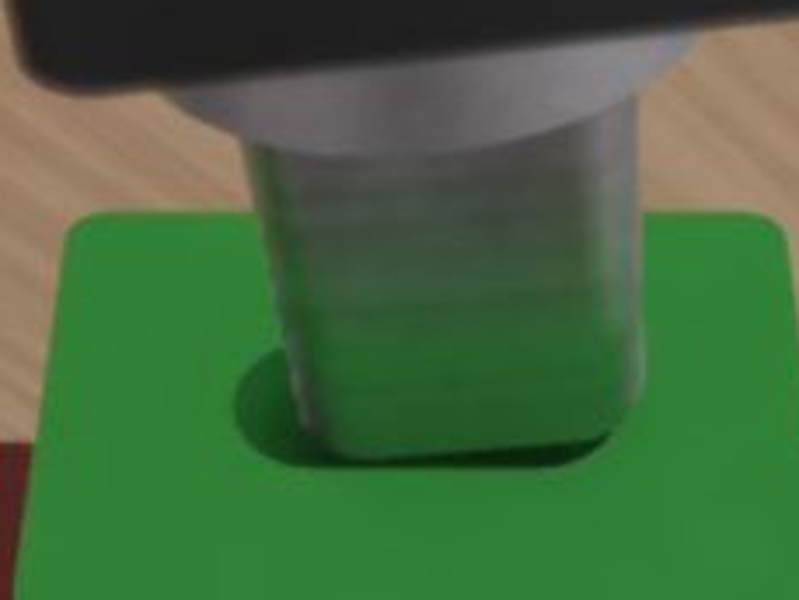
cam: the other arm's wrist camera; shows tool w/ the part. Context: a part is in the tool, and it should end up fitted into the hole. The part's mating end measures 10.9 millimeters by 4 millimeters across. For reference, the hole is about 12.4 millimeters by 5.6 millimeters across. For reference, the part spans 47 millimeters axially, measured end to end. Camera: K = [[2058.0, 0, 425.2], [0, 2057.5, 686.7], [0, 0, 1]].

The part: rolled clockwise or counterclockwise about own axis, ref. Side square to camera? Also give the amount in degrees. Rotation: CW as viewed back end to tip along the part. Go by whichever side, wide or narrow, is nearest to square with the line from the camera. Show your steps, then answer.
Across its tip, its midline runs from (311, 417) to (632, 389)
Square to the camera, that would run from (311, 423) to (631, 384)
So it's rolled about 3° clockwise
Answer: clockwise, 3°
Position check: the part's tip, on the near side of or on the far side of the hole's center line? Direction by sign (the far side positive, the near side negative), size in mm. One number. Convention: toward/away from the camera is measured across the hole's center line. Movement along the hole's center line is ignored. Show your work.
Tip at (471, 403), hole at (425, 403)
Gap along the axis ≈ 0.7 mm
Pushed straight in, it lands at (470, 418)
Its miss has a component of 14.3 px to the near side
Scale that way ≈ 23.21 px/mm
Offset = 14.3 / 23.21 = 0.6 mm
Answer: -0.6
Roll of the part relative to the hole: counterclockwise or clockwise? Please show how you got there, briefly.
Across its tip, its midline runs from (311, 417) to (632, 389)
Matched to the hole, that would run from (311, 414) to (633, 393)
So it's rolled about 2° counterclockwise
Answer: counterclockwise
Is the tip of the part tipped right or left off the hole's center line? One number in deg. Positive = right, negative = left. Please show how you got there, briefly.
Tip at (471, 403)
10 mm back along its center line: (442, 163)
If it were straight, that would be at (477, 156)
The difference has a component of 35.1 px left
At about 36.12 px/mm, that's 35.1 / 36.12 = 1.0 mm
Its back end leans asin(1.0 / 10) = 6° that way, so its tip points right
Answer: +6
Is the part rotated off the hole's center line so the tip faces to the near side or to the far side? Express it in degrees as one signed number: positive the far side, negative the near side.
+1
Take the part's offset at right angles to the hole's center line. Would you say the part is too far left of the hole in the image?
No
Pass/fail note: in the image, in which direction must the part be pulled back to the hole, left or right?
Left
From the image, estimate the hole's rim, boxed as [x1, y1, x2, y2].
[234, 340, 617, 469]
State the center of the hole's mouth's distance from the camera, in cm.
6.7 cm
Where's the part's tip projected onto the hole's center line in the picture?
(425, 389)
